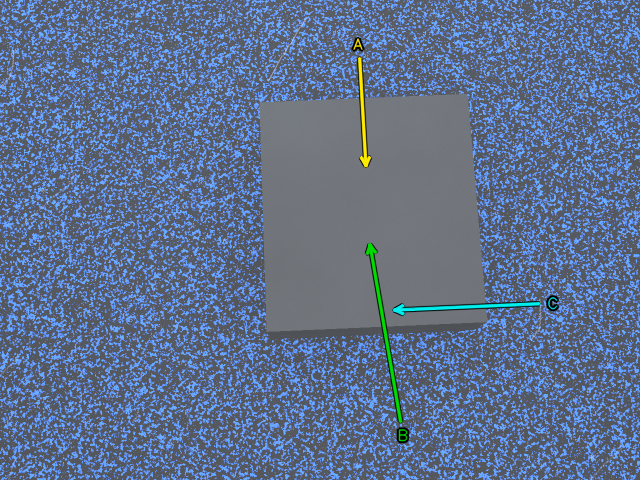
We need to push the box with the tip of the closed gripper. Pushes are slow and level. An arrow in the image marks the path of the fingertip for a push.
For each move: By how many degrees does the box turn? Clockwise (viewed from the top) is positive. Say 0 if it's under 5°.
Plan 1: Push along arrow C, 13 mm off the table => 26
